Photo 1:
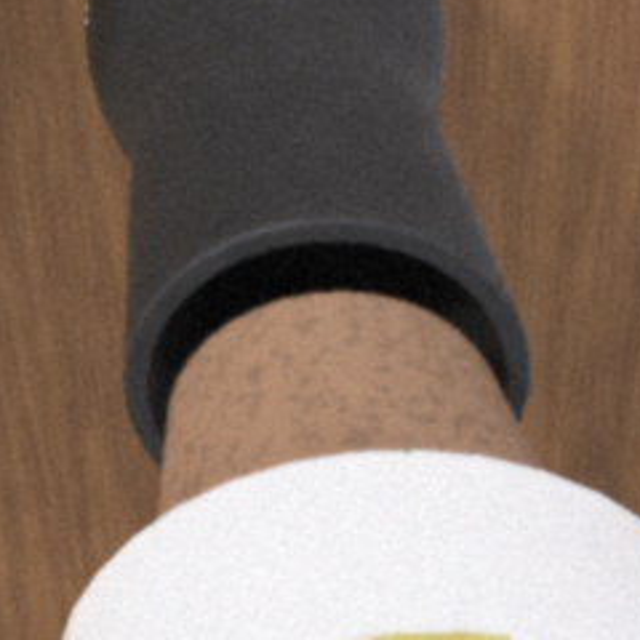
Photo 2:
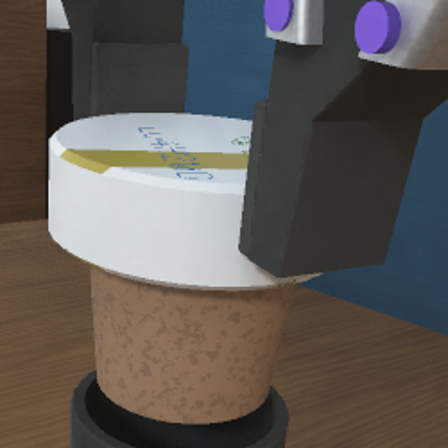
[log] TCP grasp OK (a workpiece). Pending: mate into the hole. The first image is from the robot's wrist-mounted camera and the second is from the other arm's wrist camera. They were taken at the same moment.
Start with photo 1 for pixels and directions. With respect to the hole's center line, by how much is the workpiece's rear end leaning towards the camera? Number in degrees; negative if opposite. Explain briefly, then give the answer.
Leading end at (332, 425)
10 mm back along its center line: (349, 515)
If it were straight, that would be at (348, 515)
The difference has a component of 0.1 px further from the camera
At about 9.17 px/mm, that's 0.1 / 9.17 = 0.0 mm
Its rear end leans asin(0.0 / 10) = 0° that way
So: 0
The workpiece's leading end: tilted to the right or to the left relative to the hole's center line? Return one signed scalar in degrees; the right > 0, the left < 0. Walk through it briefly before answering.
Leading end at (332, 425)
10 mm back along its center line: (349, 515)
If it were straight, that would be at (348, 515)
The difference has a component of 0.7 px to the right
At about 12.5 px/mm, that's 0.7 / 12.5 = 0.1 mm
Its rear end leans asin(0.1 / 10) = 1° that way, so its leading end points to the left
So: -1
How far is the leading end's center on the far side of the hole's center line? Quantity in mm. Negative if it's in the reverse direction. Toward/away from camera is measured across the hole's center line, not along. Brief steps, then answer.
Photo 1: leading end at (332, 425), hole at (325, 388)
Photo 2: leading end at (183, 378), hole at (181, 401)
Let g be the gap along the axis, d the offset away from photo 1's camera, and s the offset to the right in photo 1
s ≈ 0.0 mm
In photo 1 it looks 3.1 mm out along the axis: 0.67 g + 0.74 d = 3.1
In photo 2 it looks 0.0 mm across the axis (right is positive): 0.67 d - 0.75 s = 0.0
Solving: g = 4.6 mm, d = 0.0 mm
So: 0.0
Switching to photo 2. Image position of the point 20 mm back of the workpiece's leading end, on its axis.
(193, 267)
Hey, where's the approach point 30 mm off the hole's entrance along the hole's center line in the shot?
(196, 235)
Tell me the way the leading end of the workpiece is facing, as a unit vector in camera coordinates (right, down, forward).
[-0.08, 0.90, 0.42]
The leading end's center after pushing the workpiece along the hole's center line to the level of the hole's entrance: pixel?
(181, 401)
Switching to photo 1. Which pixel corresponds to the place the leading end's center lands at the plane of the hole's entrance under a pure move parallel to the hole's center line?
(325, 389)
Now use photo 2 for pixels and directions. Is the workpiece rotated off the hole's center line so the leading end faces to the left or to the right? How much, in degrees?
0°
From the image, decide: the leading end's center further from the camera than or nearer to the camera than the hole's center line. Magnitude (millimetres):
0.1 mm further
